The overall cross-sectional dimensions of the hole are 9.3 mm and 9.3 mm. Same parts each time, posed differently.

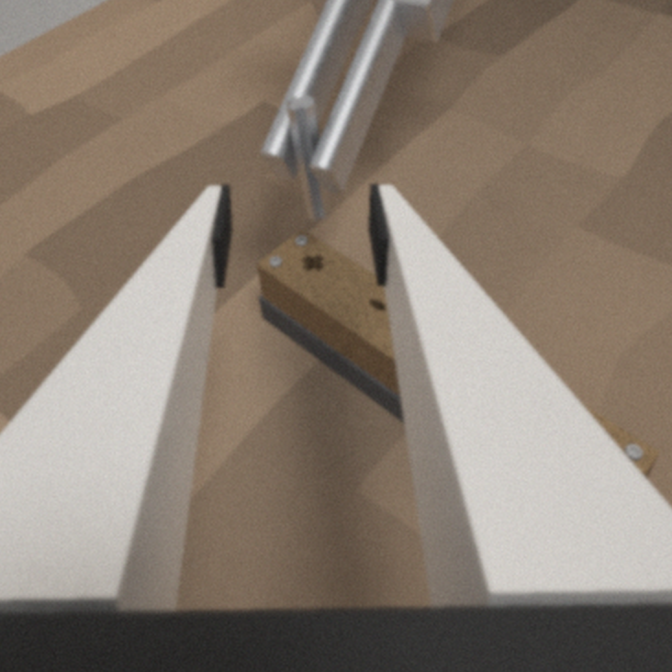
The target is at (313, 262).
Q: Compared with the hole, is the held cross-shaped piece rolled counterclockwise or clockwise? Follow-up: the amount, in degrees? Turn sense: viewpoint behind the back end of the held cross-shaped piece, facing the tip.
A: 1 degree counterclockwise
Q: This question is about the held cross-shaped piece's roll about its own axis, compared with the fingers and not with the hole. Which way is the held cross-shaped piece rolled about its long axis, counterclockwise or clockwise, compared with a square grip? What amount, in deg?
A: 16 degrees clockwise
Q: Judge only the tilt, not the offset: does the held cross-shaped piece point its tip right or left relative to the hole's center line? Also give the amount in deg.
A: 3 degrees right
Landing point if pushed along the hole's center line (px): (323, 251)

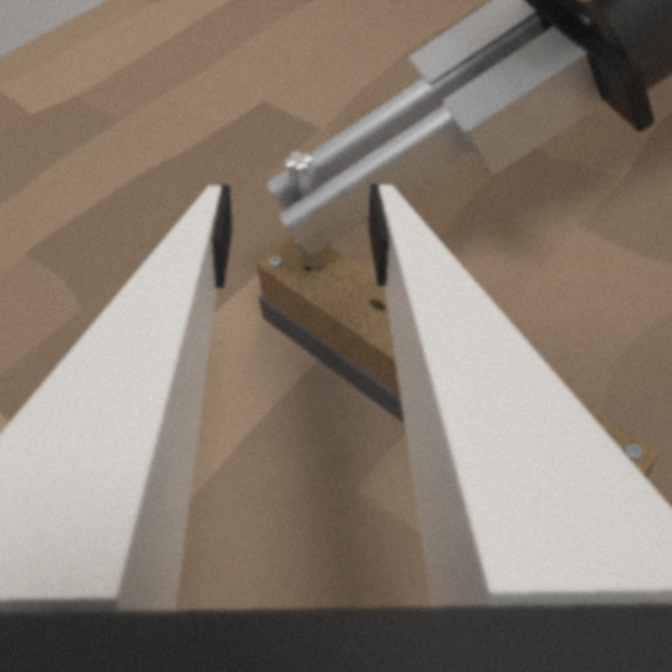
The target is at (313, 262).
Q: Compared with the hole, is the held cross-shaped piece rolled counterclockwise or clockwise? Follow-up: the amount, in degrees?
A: 29 degrees clockwise
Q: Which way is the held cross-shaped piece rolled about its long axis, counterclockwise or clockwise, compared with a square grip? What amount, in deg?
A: 0 degrees
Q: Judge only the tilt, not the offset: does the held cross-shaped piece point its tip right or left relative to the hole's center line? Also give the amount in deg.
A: 2 degrees right
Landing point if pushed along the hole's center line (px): (314, 264)

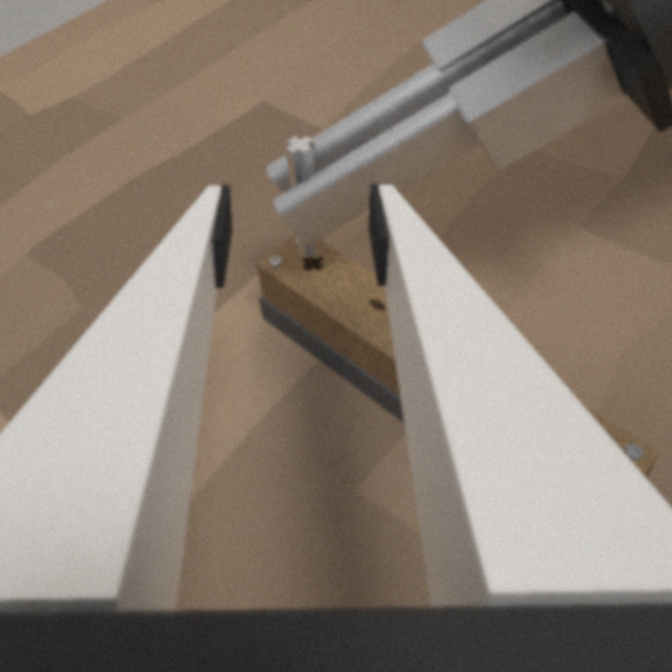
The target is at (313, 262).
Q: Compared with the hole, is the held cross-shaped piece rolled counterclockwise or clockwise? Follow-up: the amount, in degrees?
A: 6 degrees clockwise
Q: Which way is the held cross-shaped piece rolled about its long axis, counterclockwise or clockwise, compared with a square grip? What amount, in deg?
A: 30 degrees counterclockwise
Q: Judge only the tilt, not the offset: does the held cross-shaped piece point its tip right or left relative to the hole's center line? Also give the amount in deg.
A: 0 degrees
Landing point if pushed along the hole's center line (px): (314, 271)

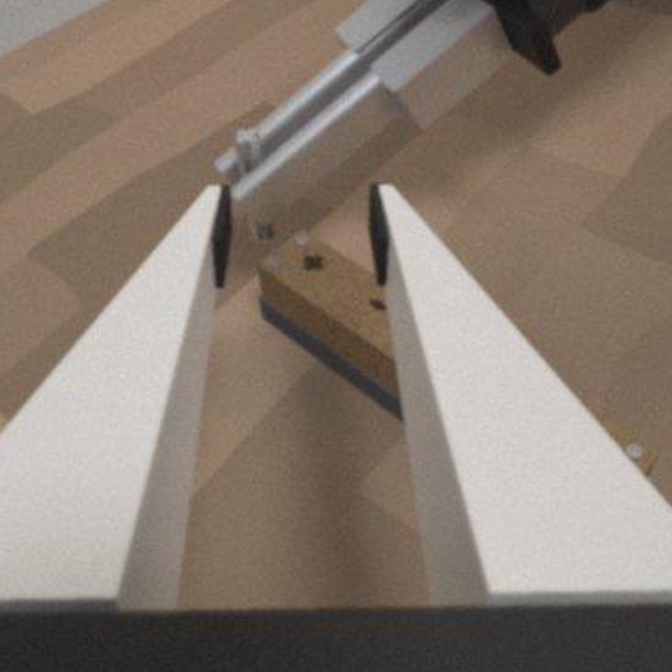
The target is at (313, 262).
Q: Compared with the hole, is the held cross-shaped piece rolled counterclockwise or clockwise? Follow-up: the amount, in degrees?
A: 1 degree counterclockwise
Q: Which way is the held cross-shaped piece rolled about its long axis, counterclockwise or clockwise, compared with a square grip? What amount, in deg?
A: 22 degrees counterclockwise
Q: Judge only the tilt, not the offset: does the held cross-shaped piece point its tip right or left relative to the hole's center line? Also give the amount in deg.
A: 0 degrees
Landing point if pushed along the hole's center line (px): (263, 234)

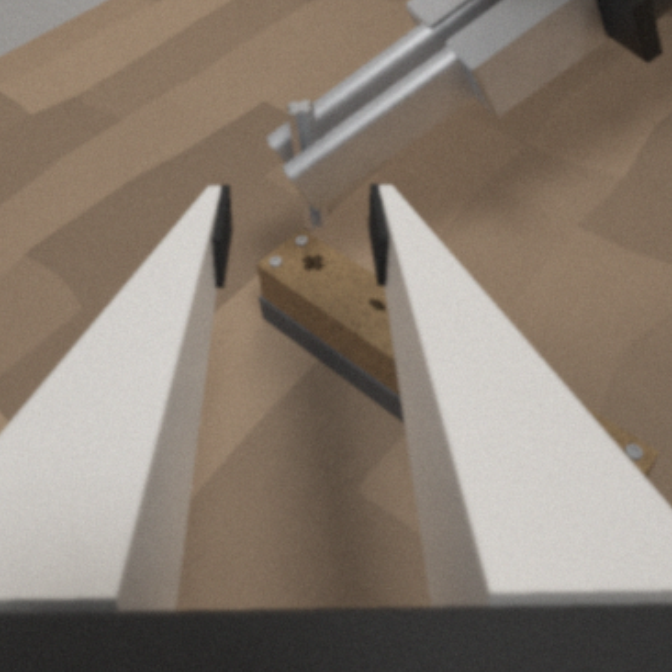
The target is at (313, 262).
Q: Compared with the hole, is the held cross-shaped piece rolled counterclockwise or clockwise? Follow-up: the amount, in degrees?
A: 5 degrees counterclockwise
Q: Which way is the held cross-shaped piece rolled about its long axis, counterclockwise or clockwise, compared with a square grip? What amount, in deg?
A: 31 degrees counterclockwise
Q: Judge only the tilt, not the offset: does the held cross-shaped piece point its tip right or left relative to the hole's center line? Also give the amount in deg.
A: 2 degrees right
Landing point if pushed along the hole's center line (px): (320, 256)

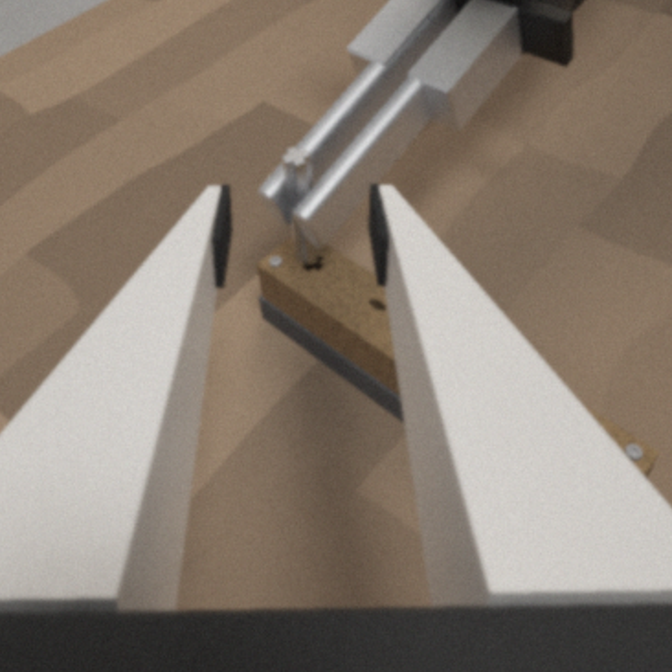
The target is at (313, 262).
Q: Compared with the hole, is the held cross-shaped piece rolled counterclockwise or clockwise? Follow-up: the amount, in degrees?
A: 25 degrees clockwise
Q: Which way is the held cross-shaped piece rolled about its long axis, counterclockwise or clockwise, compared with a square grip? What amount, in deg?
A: 25 degrees clockwise
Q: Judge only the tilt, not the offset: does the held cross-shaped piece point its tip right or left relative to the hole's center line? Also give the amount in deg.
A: 0 degrees
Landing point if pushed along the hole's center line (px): (308, 261)

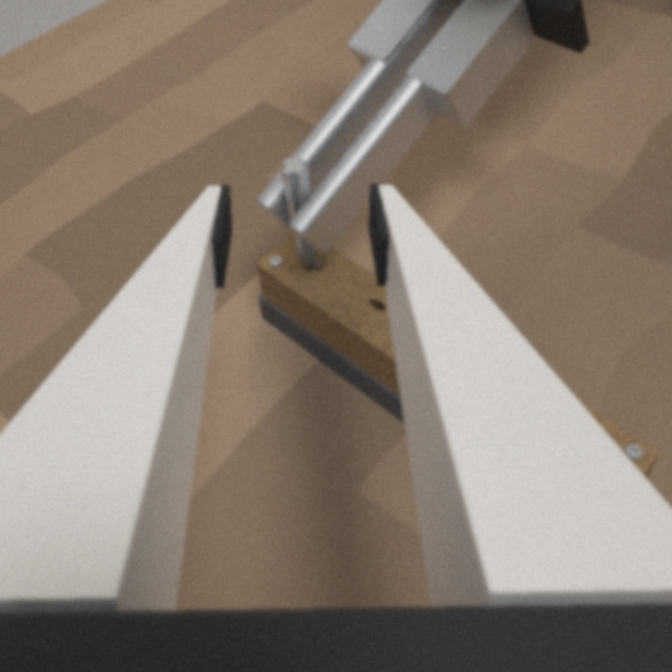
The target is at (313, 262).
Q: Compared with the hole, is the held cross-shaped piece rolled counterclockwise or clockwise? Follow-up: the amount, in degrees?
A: 4 degrees clockwise
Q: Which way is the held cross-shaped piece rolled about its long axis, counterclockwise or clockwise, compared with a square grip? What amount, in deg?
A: 0 degrees
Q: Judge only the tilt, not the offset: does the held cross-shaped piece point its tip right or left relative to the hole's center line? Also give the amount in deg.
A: 3 degrees right
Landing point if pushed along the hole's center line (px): (312, 262)

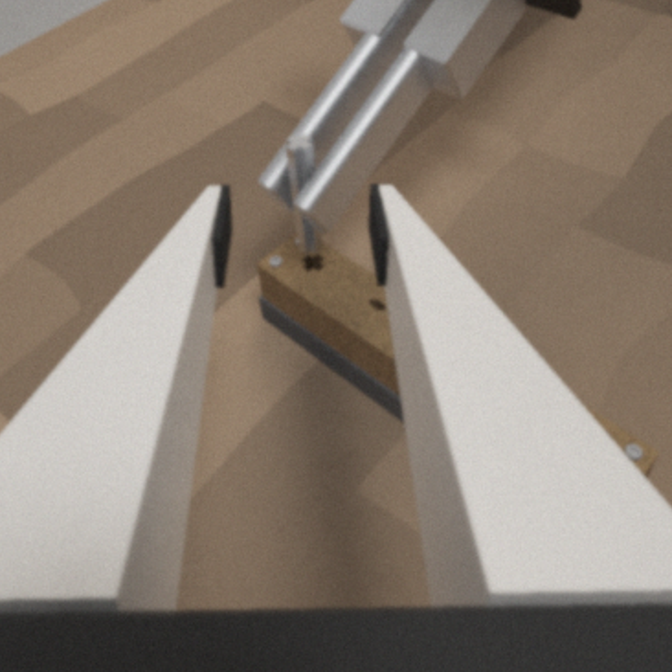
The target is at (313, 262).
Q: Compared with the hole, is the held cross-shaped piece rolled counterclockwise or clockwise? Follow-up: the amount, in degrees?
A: 0 degrees
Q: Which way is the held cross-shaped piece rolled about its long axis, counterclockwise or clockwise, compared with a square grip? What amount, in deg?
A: 0 degrees
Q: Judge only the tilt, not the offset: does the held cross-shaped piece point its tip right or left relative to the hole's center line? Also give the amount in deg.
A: 0 degrees
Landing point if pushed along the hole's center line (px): (313, 262)
